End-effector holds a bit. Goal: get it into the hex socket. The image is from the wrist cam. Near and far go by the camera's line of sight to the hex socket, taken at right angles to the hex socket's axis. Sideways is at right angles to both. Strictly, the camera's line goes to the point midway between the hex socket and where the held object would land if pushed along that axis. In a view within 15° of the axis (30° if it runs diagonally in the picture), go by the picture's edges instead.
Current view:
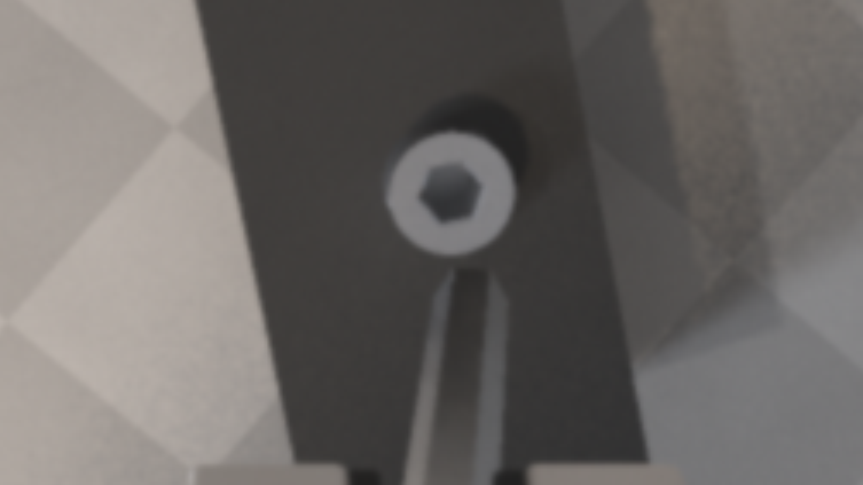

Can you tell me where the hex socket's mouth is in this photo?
(451, 193)
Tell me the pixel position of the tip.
(471, 297)
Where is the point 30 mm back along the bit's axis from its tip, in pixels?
(454, 454)
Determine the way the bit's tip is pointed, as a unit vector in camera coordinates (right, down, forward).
[0.18, -0.16, 0.97]
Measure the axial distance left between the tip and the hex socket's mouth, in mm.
33.0 mm
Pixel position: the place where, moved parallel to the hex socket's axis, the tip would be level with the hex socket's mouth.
(418, 193)
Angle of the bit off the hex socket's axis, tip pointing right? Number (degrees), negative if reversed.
11
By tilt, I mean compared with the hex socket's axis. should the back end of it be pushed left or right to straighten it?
right
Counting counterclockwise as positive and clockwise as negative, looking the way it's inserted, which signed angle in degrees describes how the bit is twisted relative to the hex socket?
-12°
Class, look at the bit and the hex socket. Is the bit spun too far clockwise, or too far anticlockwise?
clockwise
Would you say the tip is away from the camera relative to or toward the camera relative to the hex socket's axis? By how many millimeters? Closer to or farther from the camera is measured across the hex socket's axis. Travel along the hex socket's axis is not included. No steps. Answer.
toward, 1.8 mm
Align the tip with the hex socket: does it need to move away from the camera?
yes
